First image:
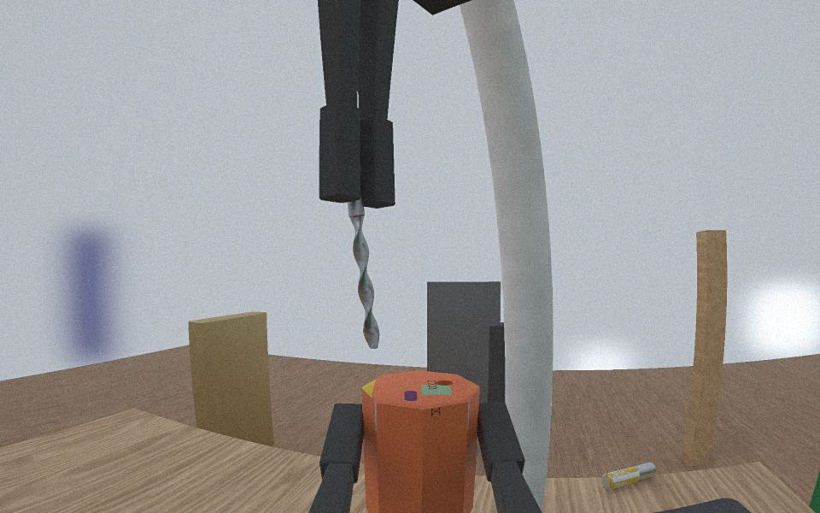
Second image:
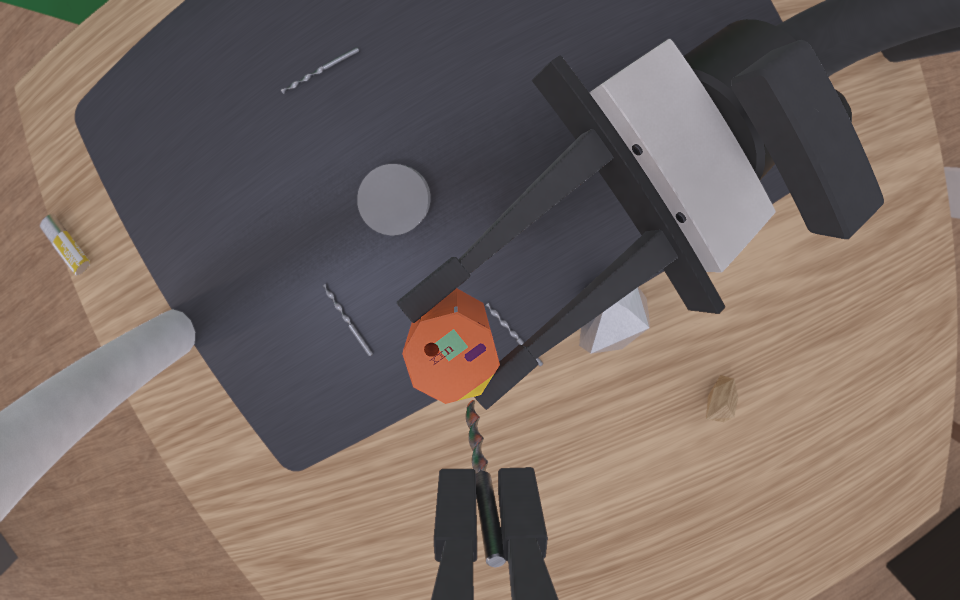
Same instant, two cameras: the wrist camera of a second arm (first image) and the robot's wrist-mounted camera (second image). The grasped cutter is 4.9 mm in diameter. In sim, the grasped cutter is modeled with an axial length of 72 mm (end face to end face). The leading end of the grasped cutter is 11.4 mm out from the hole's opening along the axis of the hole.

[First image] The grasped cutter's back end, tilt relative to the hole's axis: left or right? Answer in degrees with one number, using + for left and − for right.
7
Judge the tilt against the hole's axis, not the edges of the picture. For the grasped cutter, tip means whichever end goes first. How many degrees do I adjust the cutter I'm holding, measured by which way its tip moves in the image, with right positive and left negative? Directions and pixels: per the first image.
-7°
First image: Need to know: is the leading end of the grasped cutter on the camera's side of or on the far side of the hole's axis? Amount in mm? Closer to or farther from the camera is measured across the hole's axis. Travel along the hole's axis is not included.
Camera's side, 0.8 mm
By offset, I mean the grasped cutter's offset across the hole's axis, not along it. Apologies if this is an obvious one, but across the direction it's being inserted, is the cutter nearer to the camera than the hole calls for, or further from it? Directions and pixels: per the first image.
nearer
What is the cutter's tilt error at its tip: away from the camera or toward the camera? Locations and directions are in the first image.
The tip is off by 2° toward the camera.
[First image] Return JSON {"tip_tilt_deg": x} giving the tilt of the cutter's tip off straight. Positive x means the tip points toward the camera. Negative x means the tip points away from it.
{"tip_tilt_deg": 2}
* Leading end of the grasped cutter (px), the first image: (373, 347)
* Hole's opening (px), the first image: (444, 382)
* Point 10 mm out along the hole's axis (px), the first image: (445, 351)
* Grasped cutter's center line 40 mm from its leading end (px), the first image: (356, 216)
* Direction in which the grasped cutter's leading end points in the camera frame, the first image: [0.12, 0.99, -0.03]
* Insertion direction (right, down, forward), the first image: [0.00, 1.00, 0.01]
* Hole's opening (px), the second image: (431, 349)
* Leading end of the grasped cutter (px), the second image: (470, 405)
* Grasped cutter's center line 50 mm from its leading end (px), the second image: (486, 500)
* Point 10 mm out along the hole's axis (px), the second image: (430, 358)
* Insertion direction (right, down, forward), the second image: [-0.05, -0.21, 0.98]
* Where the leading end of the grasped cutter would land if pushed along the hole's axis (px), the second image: (469, 392)
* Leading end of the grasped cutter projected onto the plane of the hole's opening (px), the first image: (374, 383)
